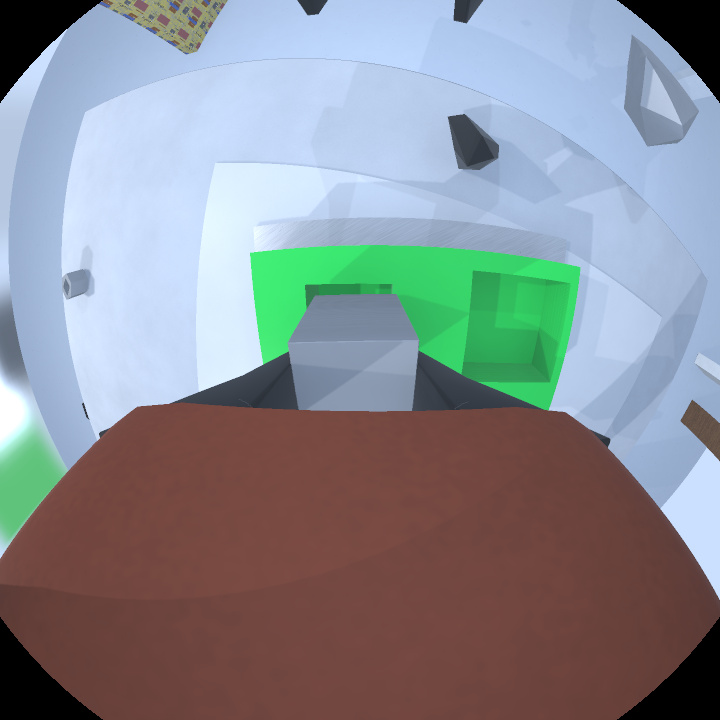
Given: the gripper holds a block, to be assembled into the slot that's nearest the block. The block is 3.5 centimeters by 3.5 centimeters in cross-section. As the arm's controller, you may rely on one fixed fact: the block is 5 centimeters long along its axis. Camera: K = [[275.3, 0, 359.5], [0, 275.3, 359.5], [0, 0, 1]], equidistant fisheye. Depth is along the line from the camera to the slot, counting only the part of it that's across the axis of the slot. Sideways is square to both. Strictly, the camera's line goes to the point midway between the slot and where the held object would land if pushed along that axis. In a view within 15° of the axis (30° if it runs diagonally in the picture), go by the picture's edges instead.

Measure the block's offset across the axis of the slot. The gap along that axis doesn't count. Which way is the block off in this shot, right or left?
It's off to the right.
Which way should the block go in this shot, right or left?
It should go left.
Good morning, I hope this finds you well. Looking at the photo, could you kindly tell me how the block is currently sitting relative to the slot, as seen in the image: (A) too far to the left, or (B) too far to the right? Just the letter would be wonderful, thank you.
B
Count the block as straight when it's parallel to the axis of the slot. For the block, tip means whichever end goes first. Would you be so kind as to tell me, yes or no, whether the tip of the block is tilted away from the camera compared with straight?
No
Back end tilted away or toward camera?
away
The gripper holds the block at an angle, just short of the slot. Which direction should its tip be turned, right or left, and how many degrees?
Right, 6.6 degrees
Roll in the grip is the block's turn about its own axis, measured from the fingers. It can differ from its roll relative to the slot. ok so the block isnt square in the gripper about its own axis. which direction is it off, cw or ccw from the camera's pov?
ccw
